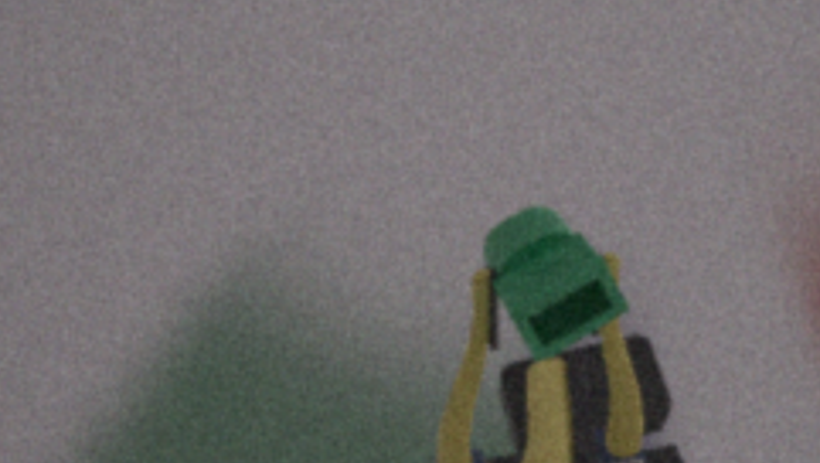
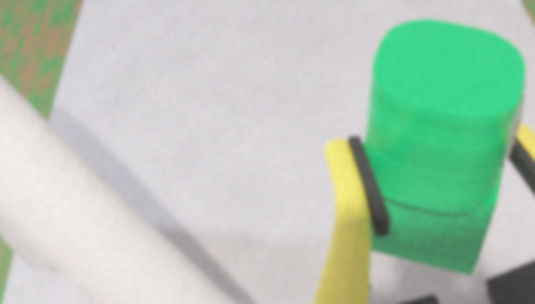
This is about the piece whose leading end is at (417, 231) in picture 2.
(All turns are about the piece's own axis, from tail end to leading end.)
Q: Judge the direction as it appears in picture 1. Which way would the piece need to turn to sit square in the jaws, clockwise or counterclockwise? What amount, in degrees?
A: Clockwise, 25°
